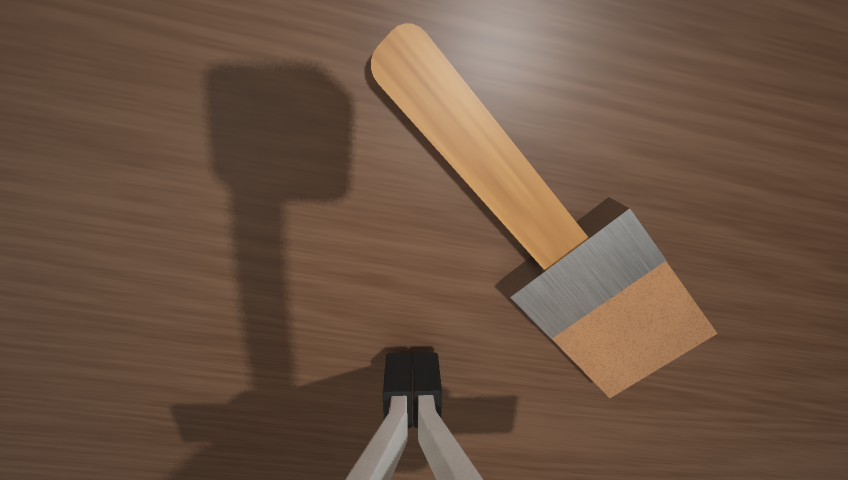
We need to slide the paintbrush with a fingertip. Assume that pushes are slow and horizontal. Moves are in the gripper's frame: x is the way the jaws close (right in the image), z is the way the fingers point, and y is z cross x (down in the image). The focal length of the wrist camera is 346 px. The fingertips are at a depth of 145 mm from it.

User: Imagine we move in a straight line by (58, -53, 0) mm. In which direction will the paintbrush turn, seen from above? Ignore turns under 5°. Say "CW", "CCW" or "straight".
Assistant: straight

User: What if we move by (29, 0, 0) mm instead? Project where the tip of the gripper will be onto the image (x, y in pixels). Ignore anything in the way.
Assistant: (479, 368)

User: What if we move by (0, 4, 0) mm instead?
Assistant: (412, 377)
